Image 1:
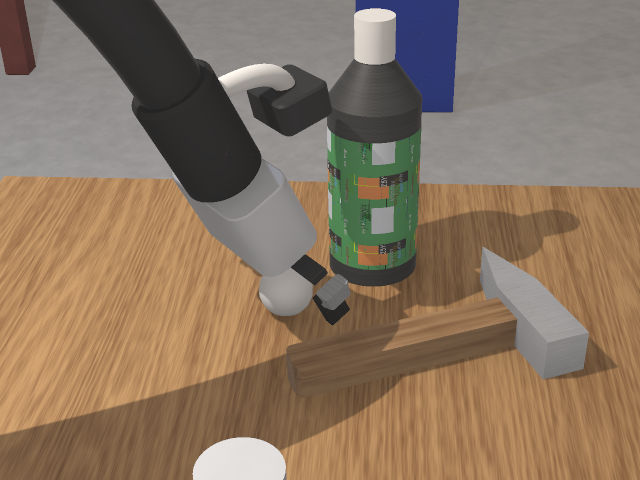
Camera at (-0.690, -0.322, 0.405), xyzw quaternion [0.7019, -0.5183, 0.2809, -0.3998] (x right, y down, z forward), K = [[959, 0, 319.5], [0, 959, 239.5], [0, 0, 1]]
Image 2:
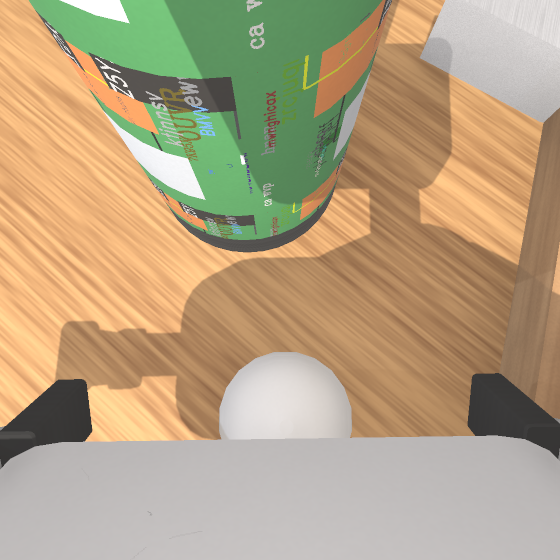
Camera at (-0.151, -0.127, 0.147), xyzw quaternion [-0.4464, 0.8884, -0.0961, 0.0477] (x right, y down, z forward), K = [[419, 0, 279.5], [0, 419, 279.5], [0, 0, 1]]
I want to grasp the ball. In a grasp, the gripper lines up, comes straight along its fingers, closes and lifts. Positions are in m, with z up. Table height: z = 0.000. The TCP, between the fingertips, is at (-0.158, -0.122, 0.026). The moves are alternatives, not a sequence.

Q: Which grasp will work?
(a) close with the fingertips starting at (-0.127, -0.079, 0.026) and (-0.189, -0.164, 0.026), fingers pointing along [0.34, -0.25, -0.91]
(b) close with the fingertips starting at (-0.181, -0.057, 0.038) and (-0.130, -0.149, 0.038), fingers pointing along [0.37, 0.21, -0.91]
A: (a)

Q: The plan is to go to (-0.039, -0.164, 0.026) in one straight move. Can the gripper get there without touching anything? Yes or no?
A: No

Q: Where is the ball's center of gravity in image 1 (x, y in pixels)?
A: (285, 289)

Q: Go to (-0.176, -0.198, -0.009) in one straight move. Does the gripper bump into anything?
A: Yes.

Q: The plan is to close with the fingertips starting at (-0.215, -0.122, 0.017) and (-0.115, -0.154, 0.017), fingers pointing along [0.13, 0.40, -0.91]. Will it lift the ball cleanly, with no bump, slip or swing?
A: No

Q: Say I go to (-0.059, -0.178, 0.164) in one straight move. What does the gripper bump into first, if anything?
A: The bottle
